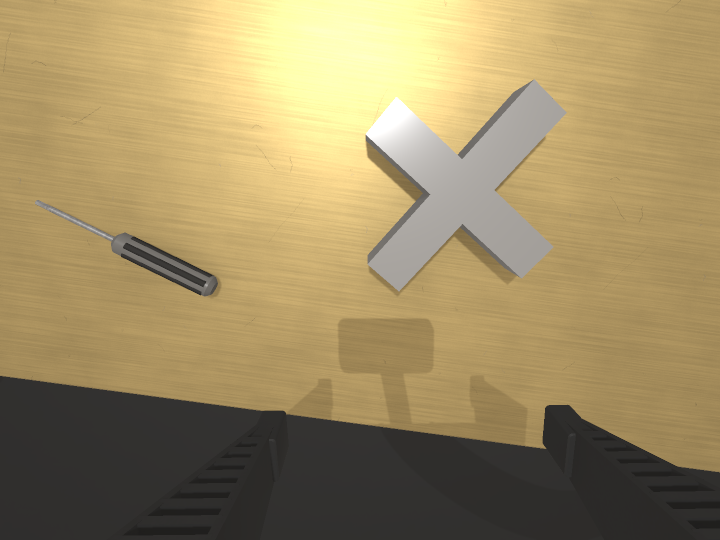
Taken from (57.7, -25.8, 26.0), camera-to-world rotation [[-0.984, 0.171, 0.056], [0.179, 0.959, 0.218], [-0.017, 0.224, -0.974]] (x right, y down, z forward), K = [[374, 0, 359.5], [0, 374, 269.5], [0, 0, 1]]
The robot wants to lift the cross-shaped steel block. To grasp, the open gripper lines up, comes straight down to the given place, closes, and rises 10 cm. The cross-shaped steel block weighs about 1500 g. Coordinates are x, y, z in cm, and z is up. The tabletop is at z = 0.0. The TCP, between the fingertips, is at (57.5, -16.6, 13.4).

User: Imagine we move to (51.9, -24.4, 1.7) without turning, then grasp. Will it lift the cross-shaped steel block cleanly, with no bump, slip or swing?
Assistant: Yes.
